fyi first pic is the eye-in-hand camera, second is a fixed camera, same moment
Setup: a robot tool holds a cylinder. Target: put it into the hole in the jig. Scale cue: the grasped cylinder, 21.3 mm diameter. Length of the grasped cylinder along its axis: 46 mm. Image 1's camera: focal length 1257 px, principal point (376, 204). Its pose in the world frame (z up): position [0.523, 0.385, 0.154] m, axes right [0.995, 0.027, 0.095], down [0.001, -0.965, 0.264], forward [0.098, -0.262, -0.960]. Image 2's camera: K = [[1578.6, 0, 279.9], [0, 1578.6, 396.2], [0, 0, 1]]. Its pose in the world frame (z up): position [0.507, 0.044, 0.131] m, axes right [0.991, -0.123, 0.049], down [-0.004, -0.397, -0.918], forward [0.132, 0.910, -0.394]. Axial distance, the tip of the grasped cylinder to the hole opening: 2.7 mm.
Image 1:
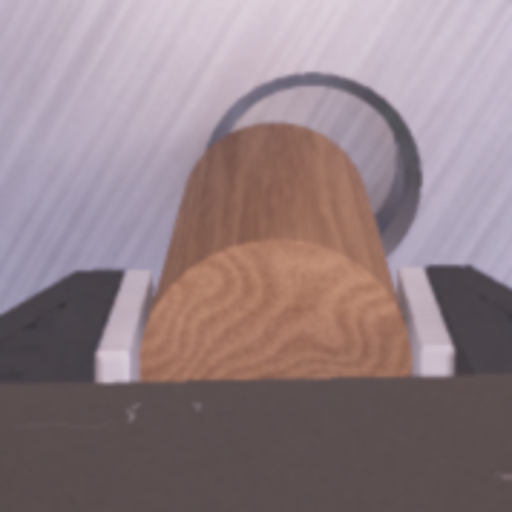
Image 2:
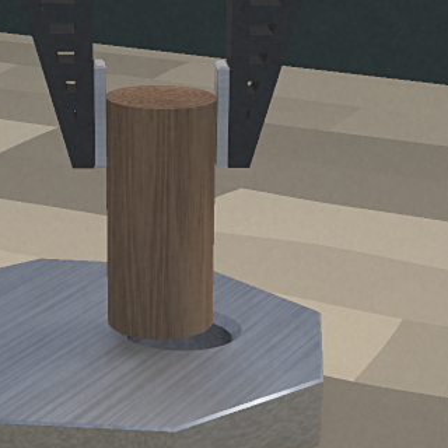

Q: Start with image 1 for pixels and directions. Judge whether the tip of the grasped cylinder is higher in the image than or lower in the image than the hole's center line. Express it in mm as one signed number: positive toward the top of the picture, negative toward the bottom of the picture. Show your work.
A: Tip at (275, 214), hole at (312, 182)
Gap along the axis ≈ 2.7 mm
Pushed straight in, it lands at (275, 208)
Its miss has a component of 24.8 px toward the bottom of the picture
Scale that way ≈ 8.39 px/mm
Offset = 24.8 / 8.39 = 3.0 mm
So: -3.0
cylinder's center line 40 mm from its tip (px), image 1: (276, 342)
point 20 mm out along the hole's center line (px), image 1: (321, 231)
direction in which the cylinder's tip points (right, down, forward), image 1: [-0.08, -0.26, 0.96]
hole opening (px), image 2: (179, 327)
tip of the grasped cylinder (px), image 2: (160, 321)
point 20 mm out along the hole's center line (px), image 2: (182, 235)
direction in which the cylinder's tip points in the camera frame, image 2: [-0.03, 0.92, 0.39]
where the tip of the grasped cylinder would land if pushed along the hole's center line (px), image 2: (160, 333)
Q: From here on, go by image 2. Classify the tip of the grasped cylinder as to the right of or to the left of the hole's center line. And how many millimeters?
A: left, 4.0 mm
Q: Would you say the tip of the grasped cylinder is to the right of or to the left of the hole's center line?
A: left
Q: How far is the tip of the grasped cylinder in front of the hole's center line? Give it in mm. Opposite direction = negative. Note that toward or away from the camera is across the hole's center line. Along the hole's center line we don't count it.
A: 3.3
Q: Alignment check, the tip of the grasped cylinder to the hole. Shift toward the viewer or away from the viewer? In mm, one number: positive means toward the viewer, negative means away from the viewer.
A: -3.3
